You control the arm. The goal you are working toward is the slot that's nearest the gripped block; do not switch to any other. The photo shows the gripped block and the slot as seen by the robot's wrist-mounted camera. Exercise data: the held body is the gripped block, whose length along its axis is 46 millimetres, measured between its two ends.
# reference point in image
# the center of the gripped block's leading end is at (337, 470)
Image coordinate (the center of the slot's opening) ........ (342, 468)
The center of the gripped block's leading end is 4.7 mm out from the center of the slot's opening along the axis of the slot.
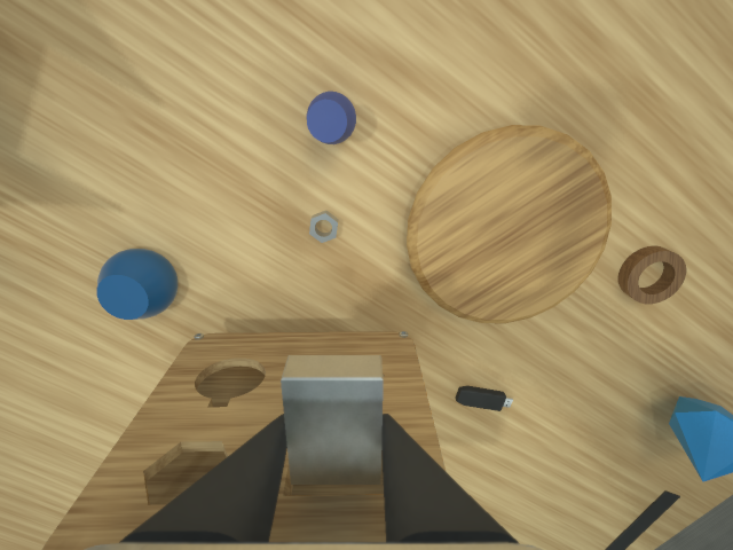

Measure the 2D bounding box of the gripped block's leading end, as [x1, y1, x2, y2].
[293, 457, 378, 484]

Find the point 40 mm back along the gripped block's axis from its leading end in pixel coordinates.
(333, 381)

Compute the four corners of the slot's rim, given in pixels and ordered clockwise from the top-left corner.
(296, 448), (390, 447), (394, 489), (289, 491)

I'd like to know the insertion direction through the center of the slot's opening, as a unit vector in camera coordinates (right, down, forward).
[0.00, 0.91, 0.40]

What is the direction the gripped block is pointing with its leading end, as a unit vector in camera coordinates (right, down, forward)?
[0.00, 0.91, 0.40]

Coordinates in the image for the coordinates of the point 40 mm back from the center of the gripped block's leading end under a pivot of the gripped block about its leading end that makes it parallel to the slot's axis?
(333, 381)

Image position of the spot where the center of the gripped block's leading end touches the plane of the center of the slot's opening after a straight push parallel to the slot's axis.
(337, 479)

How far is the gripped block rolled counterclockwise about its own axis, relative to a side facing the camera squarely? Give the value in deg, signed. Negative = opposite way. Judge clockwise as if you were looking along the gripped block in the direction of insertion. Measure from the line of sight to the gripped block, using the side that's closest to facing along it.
-5

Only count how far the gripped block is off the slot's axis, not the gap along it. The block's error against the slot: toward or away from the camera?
Toward

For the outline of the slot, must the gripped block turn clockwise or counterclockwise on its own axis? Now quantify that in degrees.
counterclockwise, 1°

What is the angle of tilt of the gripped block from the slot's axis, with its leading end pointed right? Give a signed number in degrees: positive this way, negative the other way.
0
